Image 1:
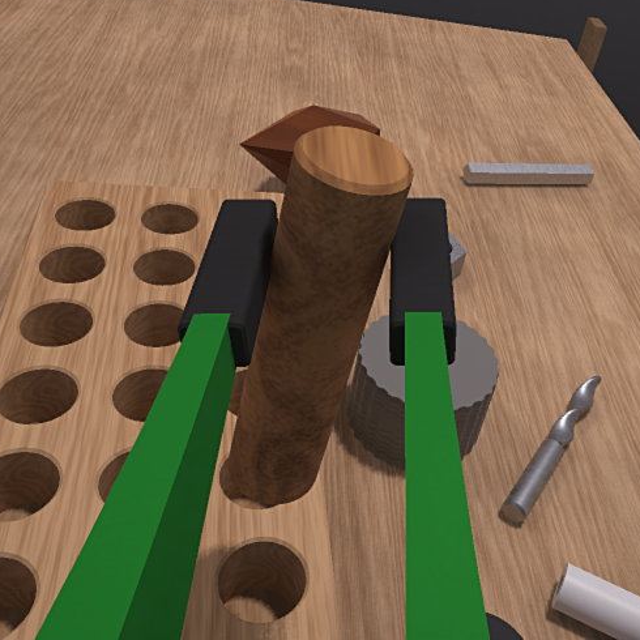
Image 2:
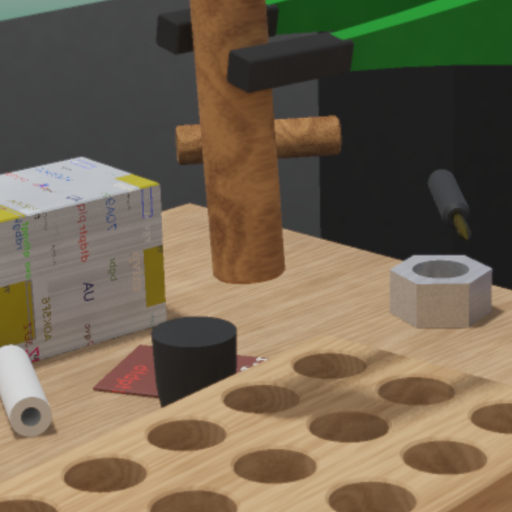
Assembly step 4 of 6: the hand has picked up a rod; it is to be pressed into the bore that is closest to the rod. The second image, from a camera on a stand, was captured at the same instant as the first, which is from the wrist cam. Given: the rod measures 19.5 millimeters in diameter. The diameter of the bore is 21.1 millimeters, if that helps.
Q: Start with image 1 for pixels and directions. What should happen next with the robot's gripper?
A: Swing the rod's top 5.0° to the left, pivoting on its tip. Shift the rod 0.9 mm to the right and 3.7 mm toward the viewer. Then slide it straight in.
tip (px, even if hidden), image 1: [272, 468]
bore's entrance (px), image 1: [262, 578]
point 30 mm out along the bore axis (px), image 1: [272, 502]
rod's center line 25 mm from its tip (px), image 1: [293, 391]
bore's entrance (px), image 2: [261, 396]
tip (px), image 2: [249, 275]
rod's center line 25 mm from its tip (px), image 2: [242, 184]
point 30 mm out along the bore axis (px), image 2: [258, 295]
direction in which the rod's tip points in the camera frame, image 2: [0.09, 0.96, 0.25]
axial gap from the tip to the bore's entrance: 36.7 mm
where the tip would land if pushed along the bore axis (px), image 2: [253, 401]
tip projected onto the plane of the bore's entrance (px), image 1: [260, 563]
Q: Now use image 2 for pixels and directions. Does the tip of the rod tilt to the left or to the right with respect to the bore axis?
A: right
